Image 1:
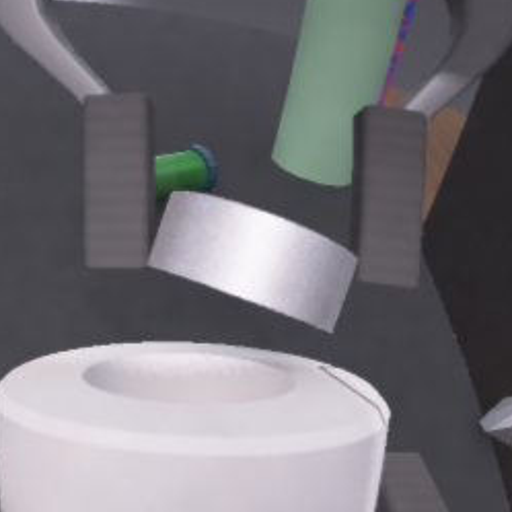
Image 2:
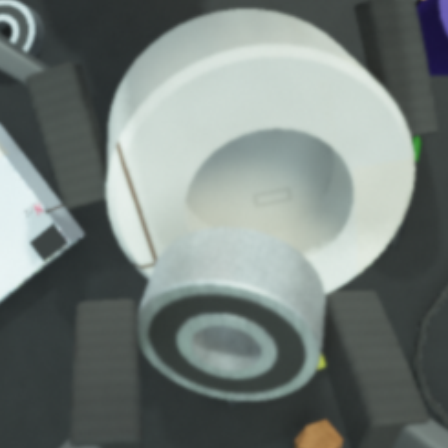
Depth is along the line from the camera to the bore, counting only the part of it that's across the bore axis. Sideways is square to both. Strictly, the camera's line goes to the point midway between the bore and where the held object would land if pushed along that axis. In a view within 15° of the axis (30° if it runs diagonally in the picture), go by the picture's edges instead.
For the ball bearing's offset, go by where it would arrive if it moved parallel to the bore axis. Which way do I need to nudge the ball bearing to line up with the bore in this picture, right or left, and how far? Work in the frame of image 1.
Left, 7.1 mm

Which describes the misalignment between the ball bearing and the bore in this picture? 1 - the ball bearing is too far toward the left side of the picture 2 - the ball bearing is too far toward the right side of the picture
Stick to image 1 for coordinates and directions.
2

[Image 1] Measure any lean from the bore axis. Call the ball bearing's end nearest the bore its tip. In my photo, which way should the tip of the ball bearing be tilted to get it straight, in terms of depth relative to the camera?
Away from the camera

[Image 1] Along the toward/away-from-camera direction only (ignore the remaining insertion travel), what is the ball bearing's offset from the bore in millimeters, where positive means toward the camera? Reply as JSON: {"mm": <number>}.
{"mm": -10.9}

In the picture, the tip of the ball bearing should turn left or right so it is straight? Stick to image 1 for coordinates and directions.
right

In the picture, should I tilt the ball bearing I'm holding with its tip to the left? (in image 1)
No
